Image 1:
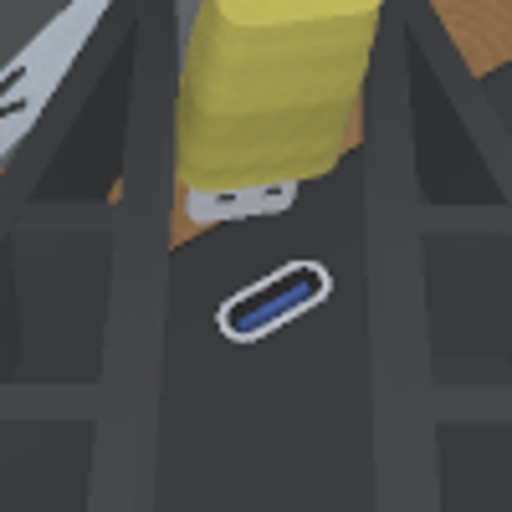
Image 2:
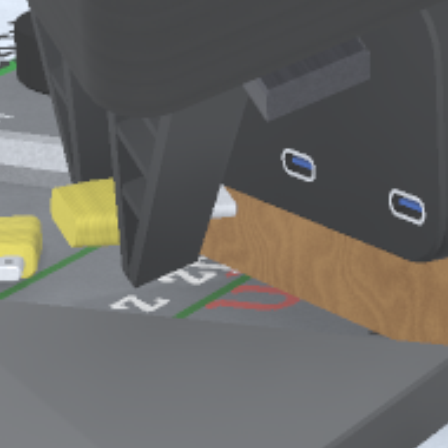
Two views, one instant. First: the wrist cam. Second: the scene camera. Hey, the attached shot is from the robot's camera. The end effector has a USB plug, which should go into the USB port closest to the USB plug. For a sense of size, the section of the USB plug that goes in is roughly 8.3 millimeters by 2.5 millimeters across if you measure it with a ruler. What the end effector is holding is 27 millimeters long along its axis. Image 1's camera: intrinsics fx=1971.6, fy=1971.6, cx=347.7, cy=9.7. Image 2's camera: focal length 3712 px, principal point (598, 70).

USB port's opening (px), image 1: (274, 300)
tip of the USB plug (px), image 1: (239, 204)
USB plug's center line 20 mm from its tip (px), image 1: (281, 46)
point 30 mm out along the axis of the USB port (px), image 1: (290, 97)
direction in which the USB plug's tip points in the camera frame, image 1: [-0.18, 0.61, 0.77]
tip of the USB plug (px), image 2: (227, 197)
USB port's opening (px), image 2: (298, 165)
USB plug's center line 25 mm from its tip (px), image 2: (73, 216)
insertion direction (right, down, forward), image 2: [0.82, -0.15, 0.56]
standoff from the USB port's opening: 14 mm
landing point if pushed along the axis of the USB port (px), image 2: (306, 182)
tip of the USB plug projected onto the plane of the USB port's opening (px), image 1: (235, 291)
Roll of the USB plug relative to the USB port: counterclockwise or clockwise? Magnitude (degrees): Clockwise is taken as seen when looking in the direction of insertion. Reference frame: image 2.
clockwise, 18°
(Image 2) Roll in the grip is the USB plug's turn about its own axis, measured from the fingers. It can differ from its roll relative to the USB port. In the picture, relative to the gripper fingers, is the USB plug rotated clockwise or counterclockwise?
It's rotated counterclockwise.
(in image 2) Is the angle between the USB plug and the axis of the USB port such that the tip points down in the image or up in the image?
down
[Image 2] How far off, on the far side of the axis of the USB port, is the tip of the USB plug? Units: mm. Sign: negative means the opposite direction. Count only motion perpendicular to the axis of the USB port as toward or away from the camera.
-1
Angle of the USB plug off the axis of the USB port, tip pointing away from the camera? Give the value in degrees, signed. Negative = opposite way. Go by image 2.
-6
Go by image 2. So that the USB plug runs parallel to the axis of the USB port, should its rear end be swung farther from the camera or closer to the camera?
closer
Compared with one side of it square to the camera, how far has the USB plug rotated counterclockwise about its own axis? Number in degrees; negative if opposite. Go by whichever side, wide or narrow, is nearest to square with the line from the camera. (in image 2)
-34
